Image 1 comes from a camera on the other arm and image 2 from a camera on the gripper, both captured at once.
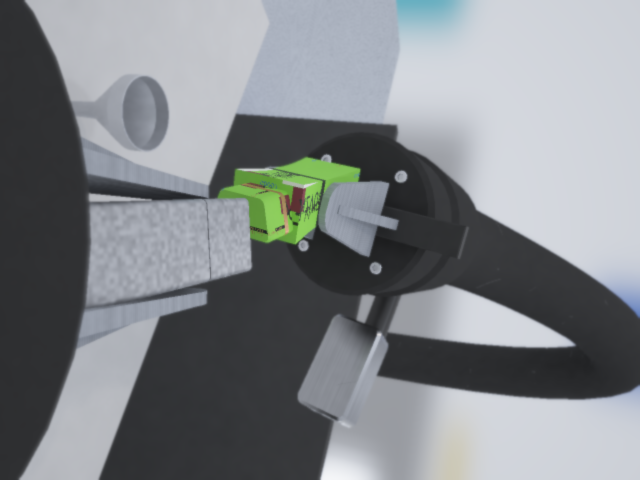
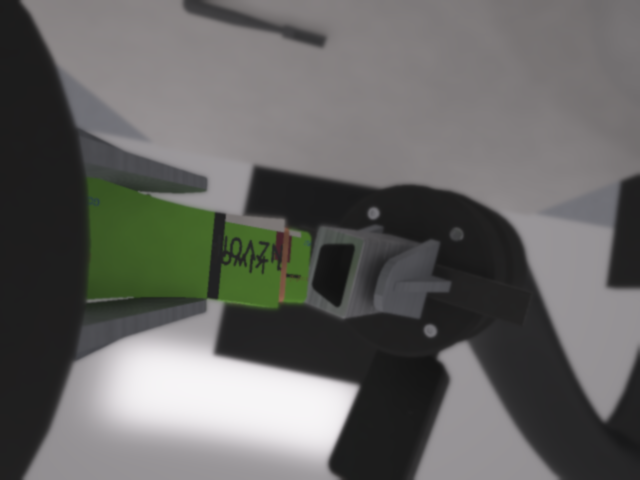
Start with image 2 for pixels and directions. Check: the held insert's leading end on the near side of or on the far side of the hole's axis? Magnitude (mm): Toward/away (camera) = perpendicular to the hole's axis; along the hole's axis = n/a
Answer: far side, 3.9 mm

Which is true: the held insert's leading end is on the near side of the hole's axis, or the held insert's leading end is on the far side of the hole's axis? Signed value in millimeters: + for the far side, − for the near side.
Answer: +3.9

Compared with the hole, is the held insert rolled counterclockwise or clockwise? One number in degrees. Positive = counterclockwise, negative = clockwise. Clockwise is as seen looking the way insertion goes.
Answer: +14.8

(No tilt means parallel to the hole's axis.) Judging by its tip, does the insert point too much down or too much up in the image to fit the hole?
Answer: down

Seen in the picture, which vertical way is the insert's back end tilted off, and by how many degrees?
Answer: Up, 4.8°

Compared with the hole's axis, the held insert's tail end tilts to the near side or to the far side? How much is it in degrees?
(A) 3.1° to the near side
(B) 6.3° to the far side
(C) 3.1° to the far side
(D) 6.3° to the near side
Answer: B

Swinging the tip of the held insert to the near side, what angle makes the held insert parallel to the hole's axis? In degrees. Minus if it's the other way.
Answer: -6.3
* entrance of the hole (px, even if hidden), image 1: (208, 234)
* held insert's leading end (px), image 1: (239, 214)
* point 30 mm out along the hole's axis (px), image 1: (274, 226)
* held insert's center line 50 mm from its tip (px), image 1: (315, 189)
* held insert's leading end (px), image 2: (294, 267)
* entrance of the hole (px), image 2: (331, 271)
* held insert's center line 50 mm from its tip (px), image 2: (119, 245)
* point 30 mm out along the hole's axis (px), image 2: (264, 271)
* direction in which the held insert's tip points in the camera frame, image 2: [0.64, 0.13, 0.76]
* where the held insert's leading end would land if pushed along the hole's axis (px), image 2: (320, 267)
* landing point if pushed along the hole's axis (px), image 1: (207, 216)

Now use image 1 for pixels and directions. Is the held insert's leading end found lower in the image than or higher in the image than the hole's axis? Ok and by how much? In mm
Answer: higher, 4.1 mm

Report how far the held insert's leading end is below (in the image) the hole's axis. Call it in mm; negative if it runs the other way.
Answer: -4.1

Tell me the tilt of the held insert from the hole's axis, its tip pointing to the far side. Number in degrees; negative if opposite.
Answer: -2.2

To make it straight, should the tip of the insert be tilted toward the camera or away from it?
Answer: The tip should be tilted 2.2° away from the camera.
